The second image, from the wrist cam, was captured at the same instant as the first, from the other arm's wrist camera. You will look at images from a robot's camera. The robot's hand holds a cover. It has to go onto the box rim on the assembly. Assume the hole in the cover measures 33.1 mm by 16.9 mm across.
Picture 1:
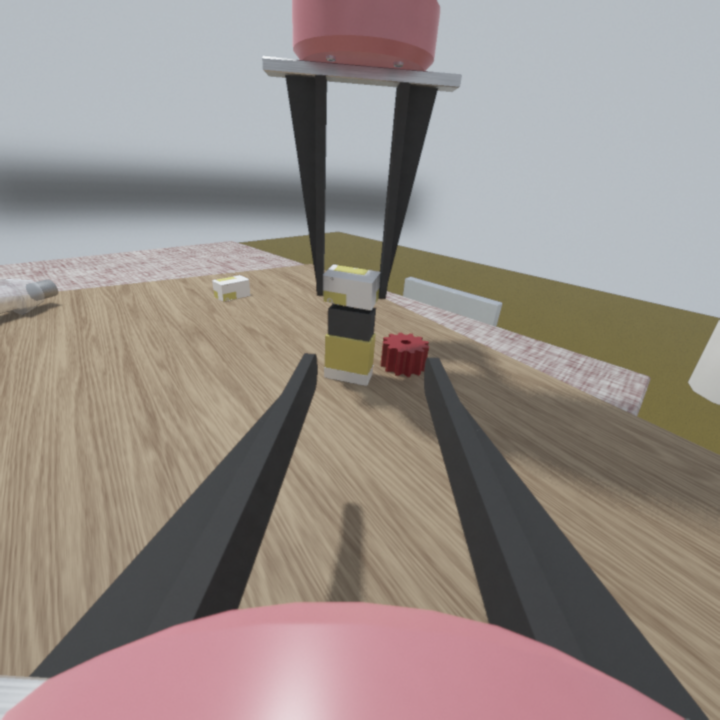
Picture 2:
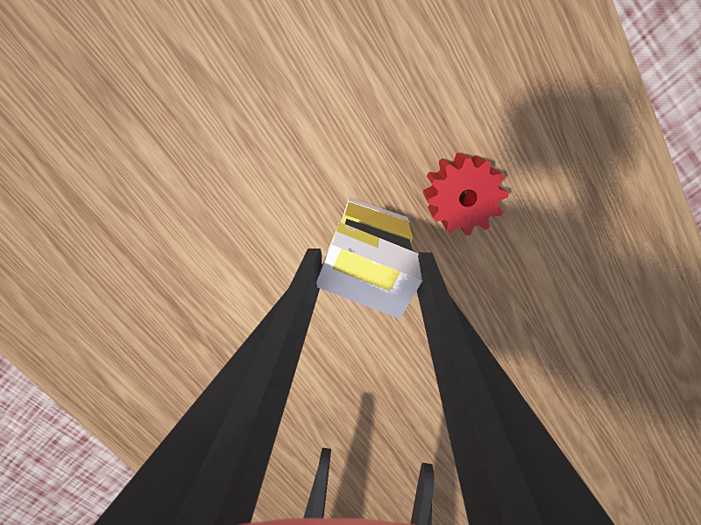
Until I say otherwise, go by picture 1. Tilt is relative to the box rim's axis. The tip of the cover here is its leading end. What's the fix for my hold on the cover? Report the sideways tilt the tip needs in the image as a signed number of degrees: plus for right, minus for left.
-3°

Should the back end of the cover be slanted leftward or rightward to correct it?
It should be slanted rightward.

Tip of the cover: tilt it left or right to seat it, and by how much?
Left by 3°

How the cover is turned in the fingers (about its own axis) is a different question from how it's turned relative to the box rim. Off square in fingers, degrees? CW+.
+21°

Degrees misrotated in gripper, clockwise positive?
+21°

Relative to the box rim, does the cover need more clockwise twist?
No.

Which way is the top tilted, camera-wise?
Toward the camera.

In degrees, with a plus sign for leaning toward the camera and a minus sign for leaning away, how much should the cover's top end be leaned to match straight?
-8°

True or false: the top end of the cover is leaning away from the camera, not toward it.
False

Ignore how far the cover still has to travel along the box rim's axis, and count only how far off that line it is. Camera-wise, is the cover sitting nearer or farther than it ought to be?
farther

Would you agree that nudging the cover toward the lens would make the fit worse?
No

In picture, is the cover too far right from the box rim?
No

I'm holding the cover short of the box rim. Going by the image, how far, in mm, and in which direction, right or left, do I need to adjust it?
0.8 mm, right

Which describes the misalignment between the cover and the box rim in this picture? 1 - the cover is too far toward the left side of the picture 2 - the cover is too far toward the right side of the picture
1
